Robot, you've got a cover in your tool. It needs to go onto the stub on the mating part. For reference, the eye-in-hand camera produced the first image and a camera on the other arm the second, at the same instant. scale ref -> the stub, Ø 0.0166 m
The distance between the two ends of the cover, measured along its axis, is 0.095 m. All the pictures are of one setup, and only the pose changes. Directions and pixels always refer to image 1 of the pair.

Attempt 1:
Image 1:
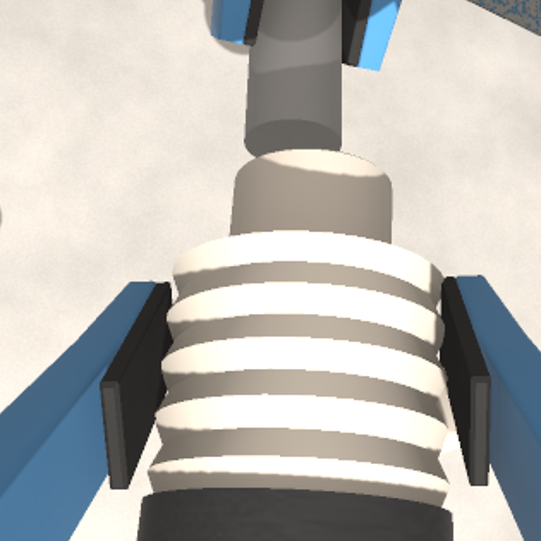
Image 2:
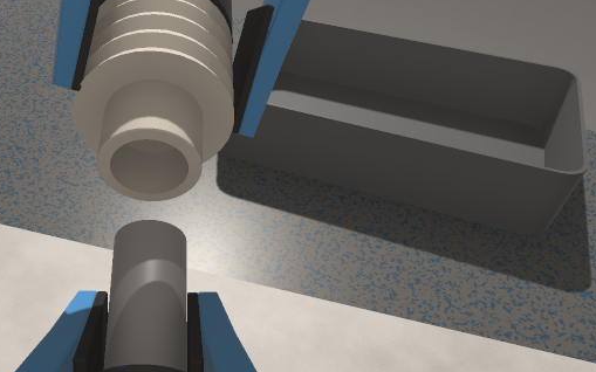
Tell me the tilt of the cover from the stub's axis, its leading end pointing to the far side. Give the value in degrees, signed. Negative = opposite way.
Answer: 0

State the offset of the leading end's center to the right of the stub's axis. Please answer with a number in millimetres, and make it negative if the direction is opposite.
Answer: 3.4

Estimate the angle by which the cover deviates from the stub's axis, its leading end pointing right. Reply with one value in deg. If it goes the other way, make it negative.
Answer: 2

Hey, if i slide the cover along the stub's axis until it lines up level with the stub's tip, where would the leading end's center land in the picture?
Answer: [314, 113]

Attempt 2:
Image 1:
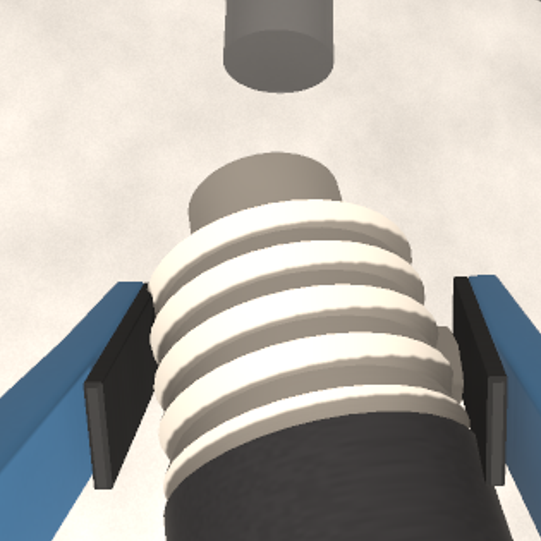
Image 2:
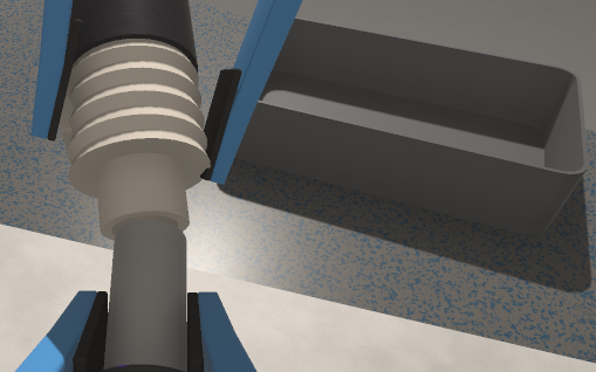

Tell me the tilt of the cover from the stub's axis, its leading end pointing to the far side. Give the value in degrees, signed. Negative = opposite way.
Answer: 15

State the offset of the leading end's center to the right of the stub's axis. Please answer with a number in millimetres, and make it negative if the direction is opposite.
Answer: -1.7

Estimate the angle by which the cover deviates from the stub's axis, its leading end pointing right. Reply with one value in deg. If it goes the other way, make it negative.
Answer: -11

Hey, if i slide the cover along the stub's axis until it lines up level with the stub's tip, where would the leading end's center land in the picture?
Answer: [266, 117]
